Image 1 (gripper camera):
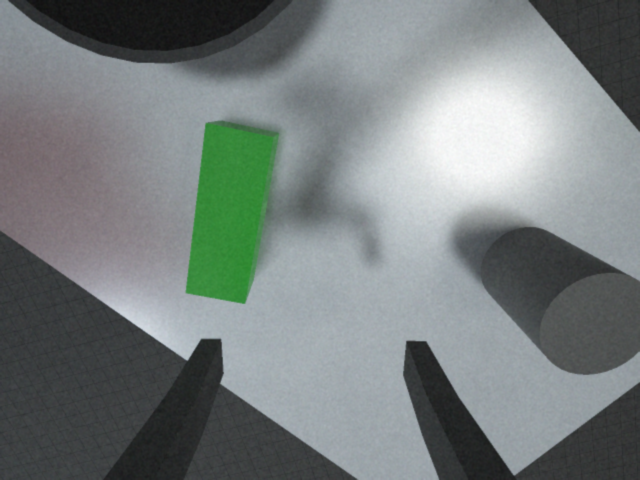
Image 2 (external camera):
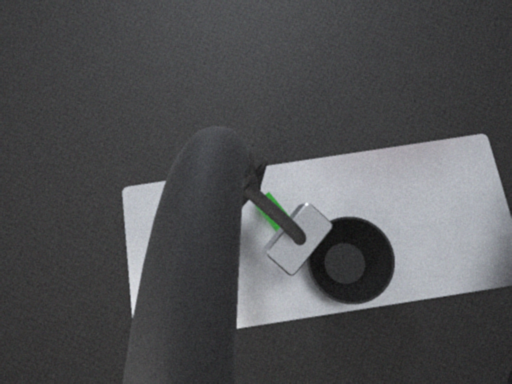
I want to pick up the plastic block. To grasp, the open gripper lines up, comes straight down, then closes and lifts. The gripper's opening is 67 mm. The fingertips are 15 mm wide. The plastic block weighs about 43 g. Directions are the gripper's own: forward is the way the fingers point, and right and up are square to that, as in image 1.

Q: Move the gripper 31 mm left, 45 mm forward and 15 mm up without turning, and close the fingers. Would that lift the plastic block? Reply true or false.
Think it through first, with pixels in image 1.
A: Open fingertips: (175, 270) and (321, 272)
Their height above the table: 10 mm
Way in: clear.
The fingers overlap it by 15 mm from their tips.
Width at the pads: 25 mm
Once gripped, the pads press on it head-on.
Weight: about 43 g
Center of mass: (232, 212), 30 mm horizontally from the middle of where it's gripped
The pads can hold that.
Answer: true
